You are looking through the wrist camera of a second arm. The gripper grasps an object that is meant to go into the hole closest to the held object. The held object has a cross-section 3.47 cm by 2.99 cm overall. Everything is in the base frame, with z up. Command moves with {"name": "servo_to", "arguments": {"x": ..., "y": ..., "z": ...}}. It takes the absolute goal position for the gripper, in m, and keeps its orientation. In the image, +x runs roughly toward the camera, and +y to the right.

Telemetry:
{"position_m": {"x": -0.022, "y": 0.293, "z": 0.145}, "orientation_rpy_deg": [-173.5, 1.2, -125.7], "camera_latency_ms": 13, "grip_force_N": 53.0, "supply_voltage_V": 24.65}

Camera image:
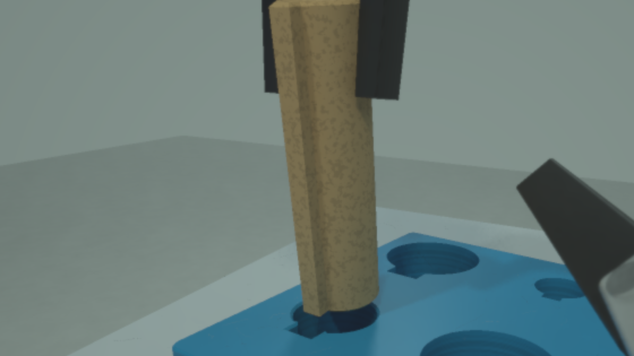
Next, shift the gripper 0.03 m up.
{"name": "servo_to", "arguments": {"x": -0.022, "y": 0.293, "z": 0.175}}
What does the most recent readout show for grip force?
53.0 N
